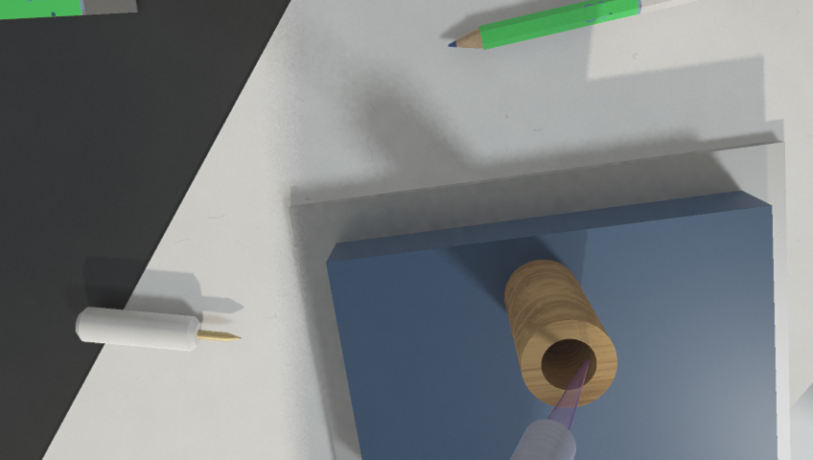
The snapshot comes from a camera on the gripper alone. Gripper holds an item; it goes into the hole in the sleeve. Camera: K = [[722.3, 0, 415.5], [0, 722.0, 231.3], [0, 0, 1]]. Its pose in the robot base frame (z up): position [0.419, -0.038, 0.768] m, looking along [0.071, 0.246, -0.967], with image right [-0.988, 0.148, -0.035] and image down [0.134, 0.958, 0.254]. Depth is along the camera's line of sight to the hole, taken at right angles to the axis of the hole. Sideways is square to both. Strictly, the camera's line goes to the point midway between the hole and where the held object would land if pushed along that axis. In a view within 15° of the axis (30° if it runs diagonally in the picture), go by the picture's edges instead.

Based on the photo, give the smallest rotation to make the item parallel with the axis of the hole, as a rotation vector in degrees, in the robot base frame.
[-2, -21, 0]
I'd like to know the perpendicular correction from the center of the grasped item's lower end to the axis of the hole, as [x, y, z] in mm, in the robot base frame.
[4.2, 0.5, 0.0]
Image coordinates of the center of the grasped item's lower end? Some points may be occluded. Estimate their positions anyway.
(587, 361)
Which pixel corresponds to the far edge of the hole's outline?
(578, 387)
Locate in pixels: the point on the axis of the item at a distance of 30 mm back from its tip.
(558, 424)
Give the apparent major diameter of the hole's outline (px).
56 px
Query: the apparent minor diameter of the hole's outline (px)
50 px
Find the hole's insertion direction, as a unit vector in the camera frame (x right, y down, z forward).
[0.04, -0.25, 0.97]
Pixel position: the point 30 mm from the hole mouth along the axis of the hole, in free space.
(595, 432)
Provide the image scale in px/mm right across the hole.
4.4
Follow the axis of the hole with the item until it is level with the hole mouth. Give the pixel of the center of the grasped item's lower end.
(587, 360)
